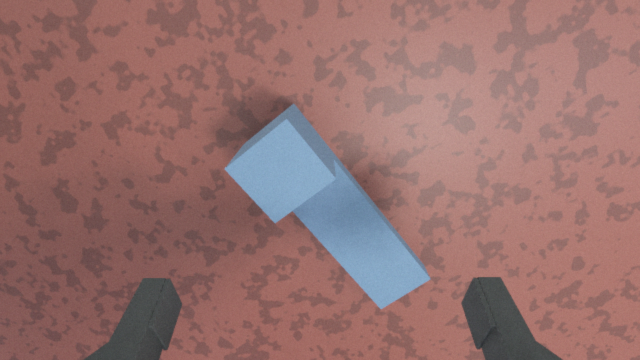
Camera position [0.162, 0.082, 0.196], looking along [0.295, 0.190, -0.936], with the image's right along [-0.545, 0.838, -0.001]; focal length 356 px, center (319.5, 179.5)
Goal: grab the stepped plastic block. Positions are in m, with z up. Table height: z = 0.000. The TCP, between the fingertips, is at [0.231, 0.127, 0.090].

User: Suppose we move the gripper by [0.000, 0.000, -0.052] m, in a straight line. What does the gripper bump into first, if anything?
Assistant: Nothing
